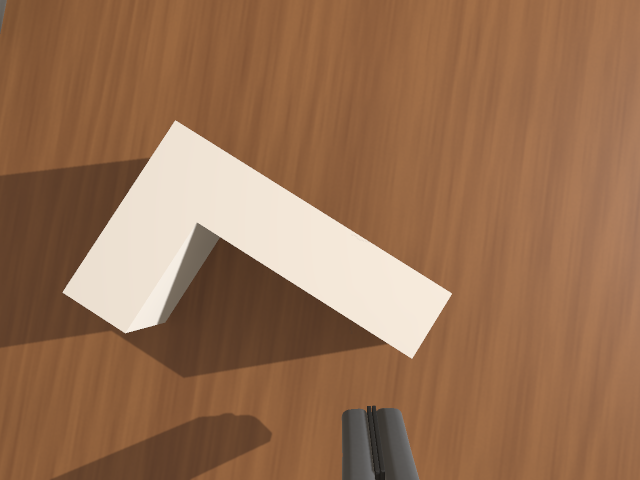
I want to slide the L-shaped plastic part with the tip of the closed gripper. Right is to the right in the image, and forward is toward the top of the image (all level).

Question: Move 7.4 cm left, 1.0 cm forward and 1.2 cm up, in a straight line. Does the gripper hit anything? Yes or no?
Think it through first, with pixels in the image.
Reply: Path of the gripper's tip: (371, 420) to (35, 388)
Height above the table: 1.8 cm to 3.0 cm
Nothing is in the way.
Answer: No
